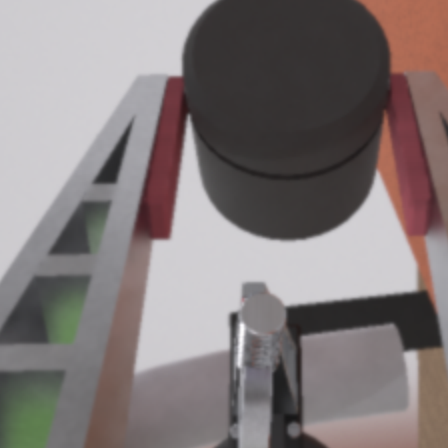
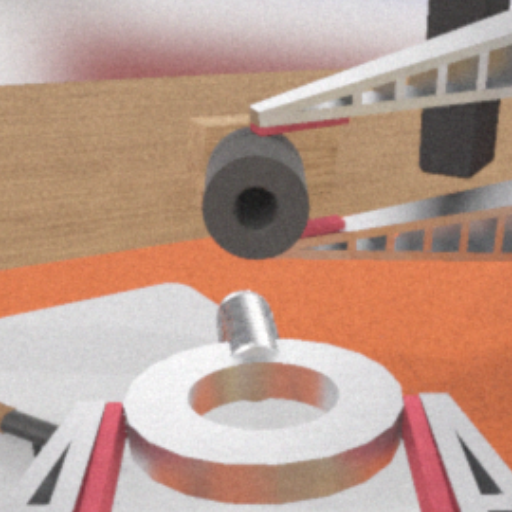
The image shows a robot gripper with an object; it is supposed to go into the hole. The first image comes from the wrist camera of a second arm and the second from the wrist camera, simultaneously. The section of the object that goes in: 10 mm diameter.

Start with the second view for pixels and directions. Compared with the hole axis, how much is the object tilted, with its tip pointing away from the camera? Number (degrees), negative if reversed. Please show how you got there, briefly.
If it were straight, the object would be seen about 26° from end-on
It's seen about 22° from end-on
Its tail end leans 26 - 22 = 4° towards the camera, so its tip points away from the camera
Answer: 4
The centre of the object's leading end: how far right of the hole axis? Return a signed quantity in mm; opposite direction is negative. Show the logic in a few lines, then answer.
Tip at (243, 316), hole at (256, 209)
Gap along the axis ≈ 68.7 mm
Pushed straight in, it lands at (245, 186)
Its miss has a component of 10.5 px left
Scale that way ≈ 4.2 px/mm
Offset = 10.5 / 4.2 = 2.5 mm
Answer: -2.5
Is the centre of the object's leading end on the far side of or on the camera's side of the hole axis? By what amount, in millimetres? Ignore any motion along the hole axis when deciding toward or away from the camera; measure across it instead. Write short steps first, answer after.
The second view: tip at (243, 316), hole at (256, 209)
The first view: tip at (263, 312), hole at (288, 159)
Let g be the gap along the axis, d the offset away from the second view's camera, and s the offset to the right in the second view
s ≈ -2.5 mm
In the second view it looks 17.9 mm out along the axis: 0.34 g + 0.94 d + 0.02 s = 17.9
In the first view it looks 31.7 mm out along the axis: 0.49 g - 0.02 d + 0.87 s = 31.7
Solving: g = 68.9 mm, d = -5.8 mm
Answer: 5.8 mm to the camera's side
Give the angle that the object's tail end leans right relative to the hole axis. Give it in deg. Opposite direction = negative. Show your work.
Tip at (243, 316)
50 mm back along its center line: (274, 463)
If it were straight, that would be at (241, 492)
The difference has a component of 32.5 px right
At about 7.93 px/mm, that's 32.5 / 7.93 = 4.1 mm
Its tail end leans asin(4.1 / 50) = 5° that way, so its tip points left
Answer: 5
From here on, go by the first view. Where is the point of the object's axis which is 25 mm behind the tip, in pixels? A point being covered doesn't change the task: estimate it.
(256, 360)
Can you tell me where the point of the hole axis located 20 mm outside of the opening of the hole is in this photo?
(288, 219)
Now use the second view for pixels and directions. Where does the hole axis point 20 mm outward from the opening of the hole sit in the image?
(256, 241)
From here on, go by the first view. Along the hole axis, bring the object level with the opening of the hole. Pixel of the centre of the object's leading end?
(249, 145)
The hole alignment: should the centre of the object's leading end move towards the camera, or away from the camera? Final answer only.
Towards
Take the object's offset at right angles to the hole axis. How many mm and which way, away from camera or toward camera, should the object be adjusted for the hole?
2.6 mm toward the camera.
